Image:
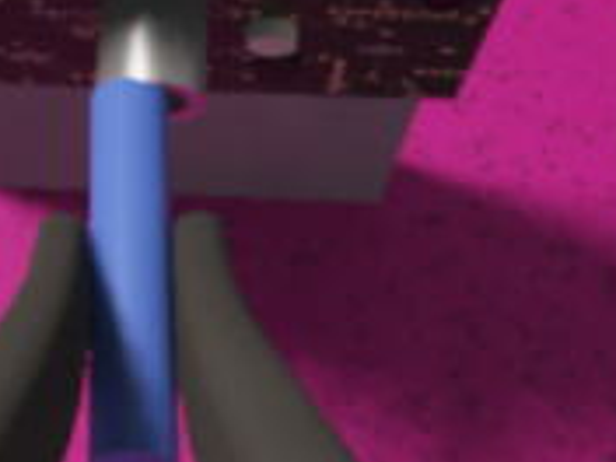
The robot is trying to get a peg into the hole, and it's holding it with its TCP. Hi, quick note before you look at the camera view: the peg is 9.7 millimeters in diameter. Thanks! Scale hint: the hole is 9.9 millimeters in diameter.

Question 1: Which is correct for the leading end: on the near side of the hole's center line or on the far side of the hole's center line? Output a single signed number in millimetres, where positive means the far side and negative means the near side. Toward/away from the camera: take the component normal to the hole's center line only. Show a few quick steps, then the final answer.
Leading end at (129, 99), hole at (150, 102)
Gap along the axis ≈ 1.1 mm
Pushed straight in, it lands at (130, 91)
Its miss has a component of 10.2 px to the near side
Scale that way ≈ 2.92 px/mm
Offset = 10.2 / 2.92 = 3.5 mm
Answer: -3.5

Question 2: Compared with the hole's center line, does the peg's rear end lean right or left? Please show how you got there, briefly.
Leading end at (129, 99)
30 mm back along its center line: (132, 330)
If it were straight, that would be at (119, 347)
The difference has a component of 12.1 px right
At about 8.89 px/mm, that's 12.1 / 8.89 = 1.4 mm
Its rear end leans asin(1.4 / 30) = 3° that way, so its leading end points left
Answer: Right

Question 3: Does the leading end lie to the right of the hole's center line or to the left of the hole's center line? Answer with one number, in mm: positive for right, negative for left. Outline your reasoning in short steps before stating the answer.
Leading end at (129, 99), hole at (150, 102)
Gap along the axis ≈ 1.1 mm
Pushed straight in, it lands at (130, 91)
Its miss has a component of 20.6 px left
Scale that way ≈ 7.82 px/mm
Offset = 20.6 / 7.82 = 2.6 mm
Answer: -2.6

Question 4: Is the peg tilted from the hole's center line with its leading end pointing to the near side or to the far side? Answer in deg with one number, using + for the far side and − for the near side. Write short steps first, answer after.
If it were straight, the peg would be seen about 69° from end-on
It's seen about 57° from end-on
Its rear end leans 69 - 57 = 12° to the near side, so its leading end points to the far side
Answer: 12
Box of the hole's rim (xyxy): [112, 87, 188, 116]
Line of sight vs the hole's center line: 69°
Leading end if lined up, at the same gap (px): (150, 110)
